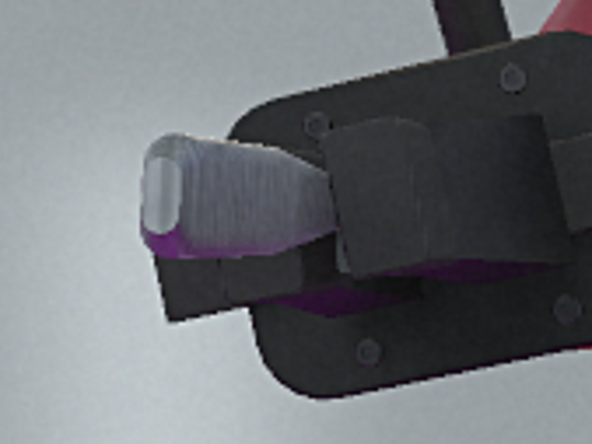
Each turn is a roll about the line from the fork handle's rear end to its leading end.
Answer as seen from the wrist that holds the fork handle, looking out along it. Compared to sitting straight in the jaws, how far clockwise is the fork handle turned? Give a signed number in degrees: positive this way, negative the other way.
-16
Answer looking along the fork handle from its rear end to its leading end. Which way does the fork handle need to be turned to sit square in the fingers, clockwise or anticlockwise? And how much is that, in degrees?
clockwise, 16°
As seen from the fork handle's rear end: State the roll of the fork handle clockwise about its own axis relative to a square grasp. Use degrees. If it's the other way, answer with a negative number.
-16
